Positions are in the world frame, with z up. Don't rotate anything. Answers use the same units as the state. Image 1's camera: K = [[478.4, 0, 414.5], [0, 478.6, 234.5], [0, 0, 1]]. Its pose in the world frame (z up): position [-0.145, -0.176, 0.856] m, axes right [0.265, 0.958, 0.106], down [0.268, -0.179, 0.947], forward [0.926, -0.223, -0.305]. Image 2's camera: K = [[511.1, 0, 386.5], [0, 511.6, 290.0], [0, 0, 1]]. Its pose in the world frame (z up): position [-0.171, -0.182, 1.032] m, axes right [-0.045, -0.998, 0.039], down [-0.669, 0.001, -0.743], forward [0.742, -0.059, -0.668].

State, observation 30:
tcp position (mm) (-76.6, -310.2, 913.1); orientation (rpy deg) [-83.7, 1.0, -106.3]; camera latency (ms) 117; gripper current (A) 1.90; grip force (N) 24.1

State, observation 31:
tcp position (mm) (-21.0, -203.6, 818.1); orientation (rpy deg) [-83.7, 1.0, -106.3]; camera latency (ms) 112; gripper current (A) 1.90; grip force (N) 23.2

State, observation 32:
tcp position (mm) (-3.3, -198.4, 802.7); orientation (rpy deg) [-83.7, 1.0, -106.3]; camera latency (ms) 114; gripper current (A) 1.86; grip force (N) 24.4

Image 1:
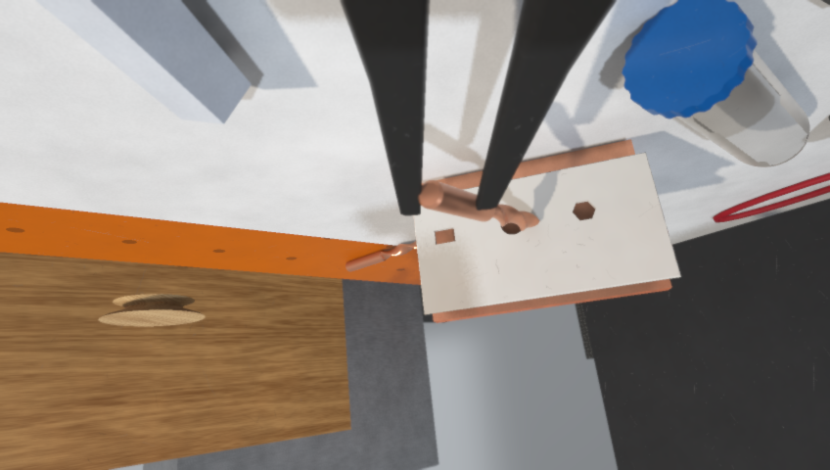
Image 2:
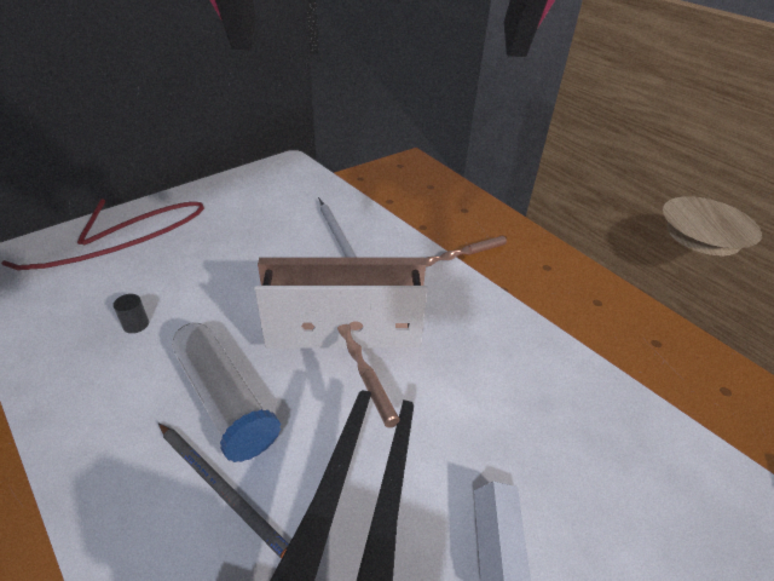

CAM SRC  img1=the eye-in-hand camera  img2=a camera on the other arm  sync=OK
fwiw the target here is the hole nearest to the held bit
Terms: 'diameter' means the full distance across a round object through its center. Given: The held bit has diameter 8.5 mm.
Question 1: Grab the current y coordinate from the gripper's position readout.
-198.4 mm

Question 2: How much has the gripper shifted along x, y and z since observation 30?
(73.3, 111.8, -110.4)

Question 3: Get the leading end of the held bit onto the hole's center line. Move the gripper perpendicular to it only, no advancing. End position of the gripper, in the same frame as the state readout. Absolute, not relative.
(-3.3, -206.1, 800.9)
